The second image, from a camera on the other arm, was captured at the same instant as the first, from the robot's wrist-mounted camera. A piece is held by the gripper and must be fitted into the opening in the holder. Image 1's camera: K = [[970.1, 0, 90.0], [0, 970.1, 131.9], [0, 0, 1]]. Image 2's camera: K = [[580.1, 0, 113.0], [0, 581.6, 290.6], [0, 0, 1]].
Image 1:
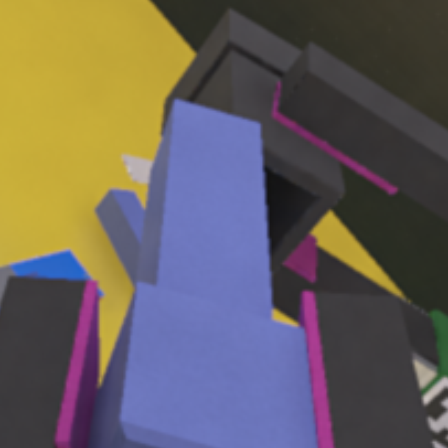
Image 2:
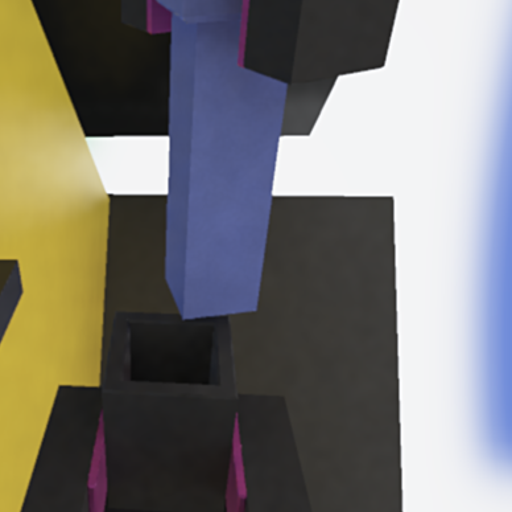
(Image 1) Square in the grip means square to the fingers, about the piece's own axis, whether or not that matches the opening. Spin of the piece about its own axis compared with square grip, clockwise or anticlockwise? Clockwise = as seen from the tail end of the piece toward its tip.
clockwise

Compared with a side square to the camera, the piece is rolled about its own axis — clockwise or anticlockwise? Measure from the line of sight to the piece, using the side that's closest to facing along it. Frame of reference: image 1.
clockwise

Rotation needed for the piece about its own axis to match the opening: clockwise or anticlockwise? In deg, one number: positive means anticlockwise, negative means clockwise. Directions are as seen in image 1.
-15.0

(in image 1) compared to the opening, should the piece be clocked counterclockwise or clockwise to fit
clockwise

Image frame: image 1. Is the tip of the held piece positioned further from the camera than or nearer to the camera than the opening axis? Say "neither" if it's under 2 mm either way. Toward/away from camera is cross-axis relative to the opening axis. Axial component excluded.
nearer

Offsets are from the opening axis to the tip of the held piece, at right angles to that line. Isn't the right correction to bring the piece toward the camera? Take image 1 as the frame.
No

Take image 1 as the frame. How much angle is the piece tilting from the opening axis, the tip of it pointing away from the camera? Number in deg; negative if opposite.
0.0

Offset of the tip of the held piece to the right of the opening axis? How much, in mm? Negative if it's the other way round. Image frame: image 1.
-8

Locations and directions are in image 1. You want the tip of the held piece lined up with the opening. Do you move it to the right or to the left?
right

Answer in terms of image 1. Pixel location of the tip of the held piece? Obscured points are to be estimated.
(203,146)

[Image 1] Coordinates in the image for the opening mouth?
(251,209)

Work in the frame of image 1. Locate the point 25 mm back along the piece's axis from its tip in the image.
(200,233)

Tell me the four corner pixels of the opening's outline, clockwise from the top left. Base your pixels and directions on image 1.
(238,152), (318,198), (263,262), (186,219)

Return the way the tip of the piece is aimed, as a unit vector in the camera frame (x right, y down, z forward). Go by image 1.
[0.12, -0.48, 0.87]

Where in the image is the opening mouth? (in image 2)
(170,349)

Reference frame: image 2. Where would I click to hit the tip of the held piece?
(208,295)

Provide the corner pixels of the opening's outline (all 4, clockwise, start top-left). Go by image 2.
(129,320), (214,324), (217,383), (122,378)

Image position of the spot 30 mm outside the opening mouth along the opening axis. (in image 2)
(175,199)

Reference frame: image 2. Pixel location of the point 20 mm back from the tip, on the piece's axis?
(215,203)

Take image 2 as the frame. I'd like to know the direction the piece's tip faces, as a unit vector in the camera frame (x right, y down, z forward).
[0.03, 0.82, 0.57]

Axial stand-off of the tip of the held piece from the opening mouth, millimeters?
2 mm

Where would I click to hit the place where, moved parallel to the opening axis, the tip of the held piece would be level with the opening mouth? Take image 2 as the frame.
(208,304)

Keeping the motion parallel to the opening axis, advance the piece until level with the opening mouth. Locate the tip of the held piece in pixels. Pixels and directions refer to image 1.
(204,139)
